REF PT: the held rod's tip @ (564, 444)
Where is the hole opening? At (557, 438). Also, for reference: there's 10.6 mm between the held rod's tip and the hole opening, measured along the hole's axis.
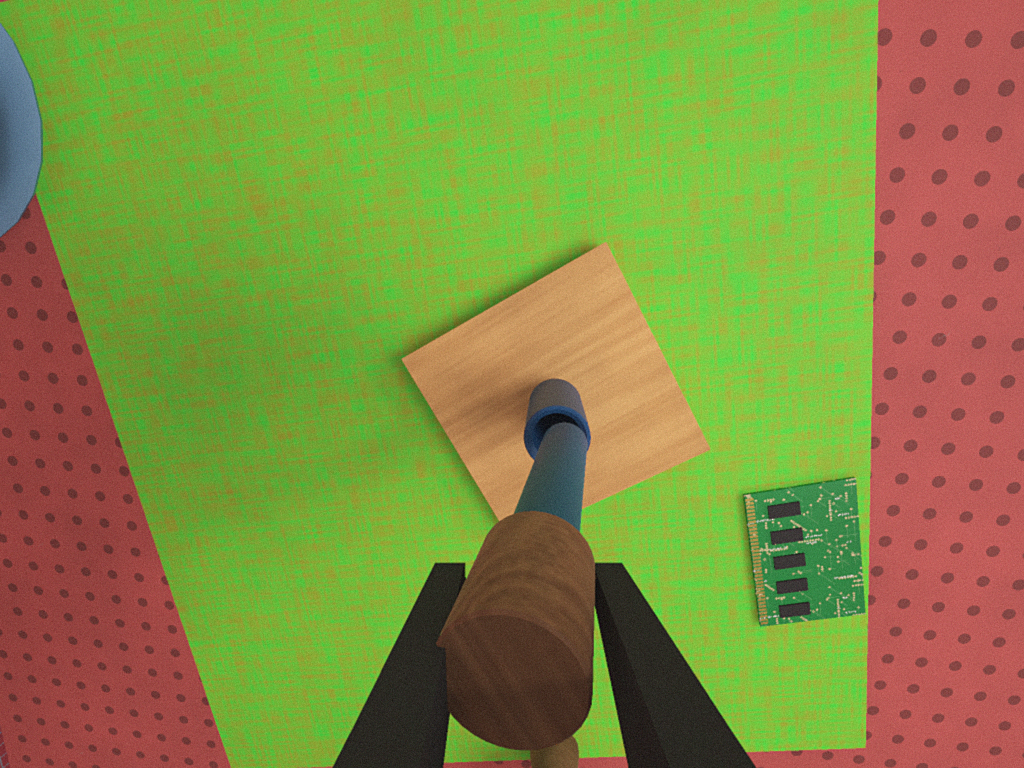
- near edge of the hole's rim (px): (555, 414)
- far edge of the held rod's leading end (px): (566, 465)
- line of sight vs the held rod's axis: 20°
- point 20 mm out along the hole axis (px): (558, 459)
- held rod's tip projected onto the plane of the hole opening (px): (563, 433)
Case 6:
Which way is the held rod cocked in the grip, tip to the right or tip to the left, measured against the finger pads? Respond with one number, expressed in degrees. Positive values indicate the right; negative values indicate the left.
11
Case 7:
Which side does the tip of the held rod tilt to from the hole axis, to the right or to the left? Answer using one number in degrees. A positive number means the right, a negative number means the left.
6
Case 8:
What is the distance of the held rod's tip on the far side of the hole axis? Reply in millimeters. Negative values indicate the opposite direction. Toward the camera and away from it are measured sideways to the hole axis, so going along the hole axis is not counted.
-1.5
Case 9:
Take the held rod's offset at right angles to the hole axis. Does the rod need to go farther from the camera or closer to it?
Farther from the camera, by 1.5 mm.
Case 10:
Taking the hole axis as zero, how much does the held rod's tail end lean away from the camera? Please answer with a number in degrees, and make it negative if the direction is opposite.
-1
